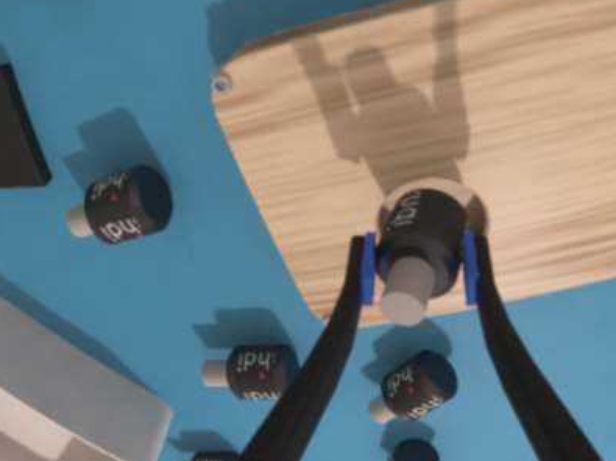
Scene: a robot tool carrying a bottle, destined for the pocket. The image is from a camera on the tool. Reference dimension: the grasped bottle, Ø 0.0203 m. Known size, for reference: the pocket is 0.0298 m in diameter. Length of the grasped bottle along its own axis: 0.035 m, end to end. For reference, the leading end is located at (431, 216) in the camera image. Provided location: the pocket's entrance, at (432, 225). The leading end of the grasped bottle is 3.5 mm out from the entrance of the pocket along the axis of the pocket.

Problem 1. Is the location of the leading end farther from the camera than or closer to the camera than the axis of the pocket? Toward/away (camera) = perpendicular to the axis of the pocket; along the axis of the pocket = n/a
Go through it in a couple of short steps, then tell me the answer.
Leading end at (431, 216), pocket at (432, 225)
Gap along the axis ≈ 3.5 mm
Pushed straight in, it lands at (431, 209)
Its miss has a component of 16.5 px closer to the camera
Scale that way ≈ 2.97 px/mm
Offset = 16.5 / 2.97 = 5.6 mm
Answer: Closer

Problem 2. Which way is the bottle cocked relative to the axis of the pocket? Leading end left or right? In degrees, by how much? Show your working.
Leading end at (431, 216)
30 mm back along its center line: (406, 294)
If it were straight, that would be at (434, 297)
The difference has a component of 27.3 px left
At about 4.56 px/mm, that's 27.3 / 4.56 = 6.0 mm
Its rear end leans asin(6.0 / 30) = 12° that way, so its leading end points right
Answer: Right, 12°

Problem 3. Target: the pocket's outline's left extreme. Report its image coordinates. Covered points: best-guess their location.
(377, 227)

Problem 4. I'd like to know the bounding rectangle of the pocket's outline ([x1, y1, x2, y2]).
[377, 180, 486, 266]

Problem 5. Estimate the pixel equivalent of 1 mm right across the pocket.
3.7
